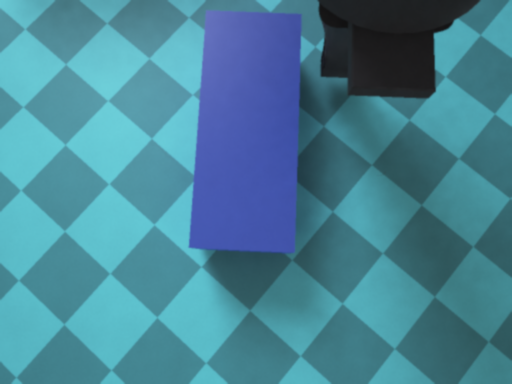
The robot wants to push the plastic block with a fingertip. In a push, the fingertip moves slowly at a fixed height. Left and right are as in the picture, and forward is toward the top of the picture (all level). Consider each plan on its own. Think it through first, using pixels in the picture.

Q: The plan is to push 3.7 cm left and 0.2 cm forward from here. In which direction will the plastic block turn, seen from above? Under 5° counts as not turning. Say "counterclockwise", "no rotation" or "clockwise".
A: Center of mass: [248, 137]
Path: [337, 68] to [264, 65]
Looking along the push, its line passes 4.1 cm right of the center of mass.
Pushing on the right turns it counterclockwise.
Answer: counterclockwise

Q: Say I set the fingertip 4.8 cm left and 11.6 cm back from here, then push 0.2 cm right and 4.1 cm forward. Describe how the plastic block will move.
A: Center of mass: [248, 137]
Path: [241, 304] to [246, 214]
The line of the push goes through the center of mass.
That leaves almost no lever to turn it.
Answer: It slides along with almost no turn.

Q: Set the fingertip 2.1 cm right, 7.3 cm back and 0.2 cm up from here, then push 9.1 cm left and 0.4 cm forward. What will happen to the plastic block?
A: Center of mass: [248, 137]
Path: [389, 210] to [197, 202]
Looking along the push, its line passes 3.1 cm left of the center of mass.
Pushing on the left turns it clockwise.
Answer: It slides, and turns clockwise by about 45° (seen from above).
